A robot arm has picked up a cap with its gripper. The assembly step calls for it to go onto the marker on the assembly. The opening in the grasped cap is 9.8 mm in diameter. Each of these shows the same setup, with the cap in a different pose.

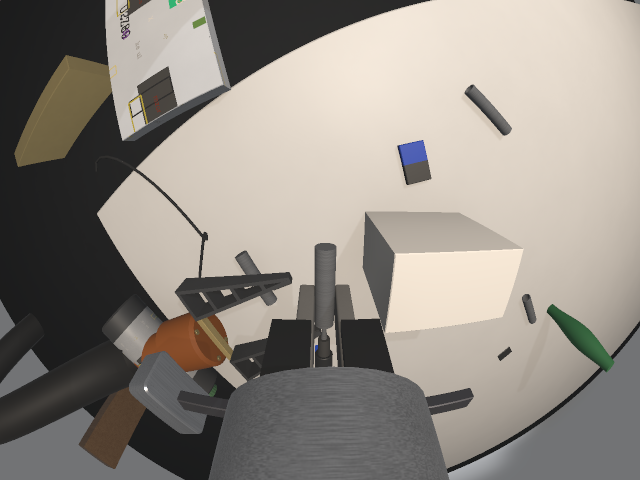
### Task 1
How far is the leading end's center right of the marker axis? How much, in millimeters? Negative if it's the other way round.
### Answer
0.0

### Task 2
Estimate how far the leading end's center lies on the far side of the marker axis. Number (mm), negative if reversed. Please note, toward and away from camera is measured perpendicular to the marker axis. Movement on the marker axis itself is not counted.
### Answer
0.0

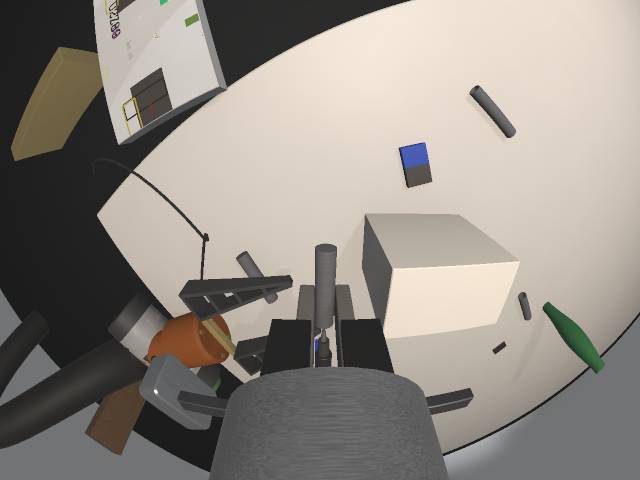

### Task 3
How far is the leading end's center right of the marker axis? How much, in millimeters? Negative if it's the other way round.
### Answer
0.1

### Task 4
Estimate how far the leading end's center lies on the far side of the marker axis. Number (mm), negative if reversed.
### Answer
-3.4

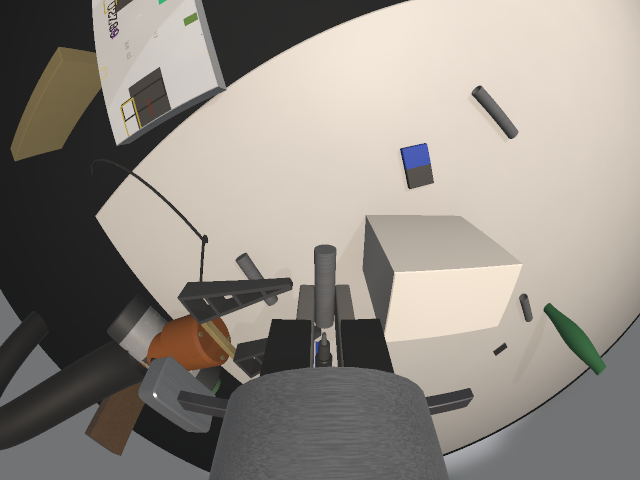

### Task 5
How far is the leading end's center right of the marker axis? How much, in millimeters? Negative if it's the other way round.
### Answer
0.0

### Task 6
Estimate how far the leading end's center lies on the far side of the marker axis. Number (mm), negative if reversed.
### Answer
0.0
